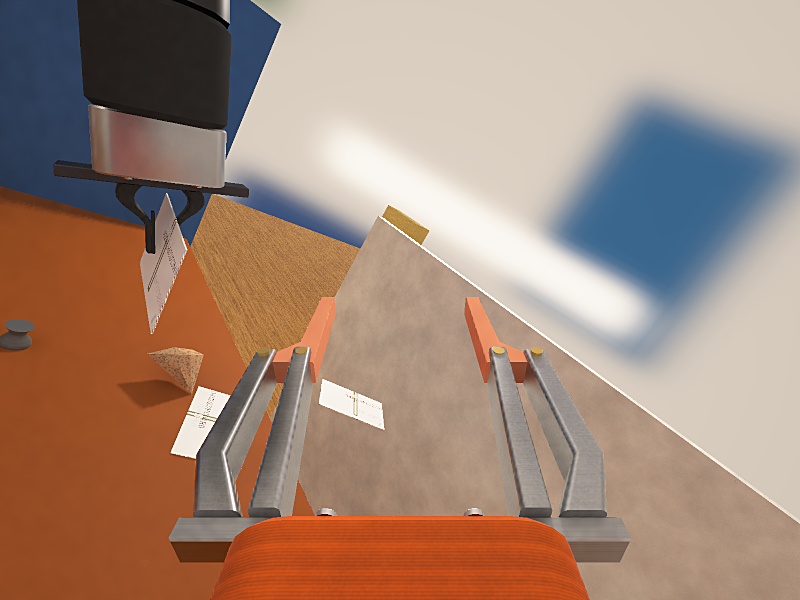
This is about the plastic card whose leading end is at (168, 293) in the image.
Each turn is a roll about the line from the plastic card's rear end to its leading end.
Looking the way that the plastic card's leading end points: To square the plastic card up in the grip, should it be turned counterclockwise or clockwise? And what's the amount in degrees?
Clockwise, 17 degrees
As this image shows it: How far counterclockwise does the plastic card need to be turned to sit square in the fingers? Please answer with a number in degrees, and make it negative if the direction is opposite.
+17
